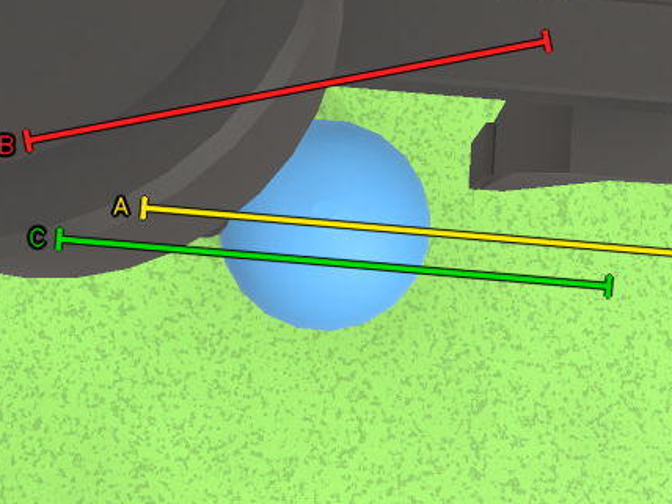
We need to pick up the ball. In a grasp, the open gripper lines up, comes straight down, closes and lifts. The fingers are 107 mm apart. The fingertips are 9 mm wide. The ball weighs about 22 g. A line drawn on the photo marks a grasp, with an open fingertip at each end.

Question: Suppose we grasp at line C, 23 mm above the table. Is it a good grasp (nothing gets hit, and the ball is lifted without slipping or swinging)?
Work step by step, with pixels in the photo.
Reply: Open fingertips: [59, 239] and [608, 286]
Way in: clear.
The fingers overlap it by 18 mm from their tips.
Width at the pads: 39 mm
Once gripped, the pads press on it about 20° from head-on.
Weight: about 22 g
Center of mass: [324, 223], 8 mm horizontally from the middle of where it's gripped
The pads can hold that.
Answer: Yes.
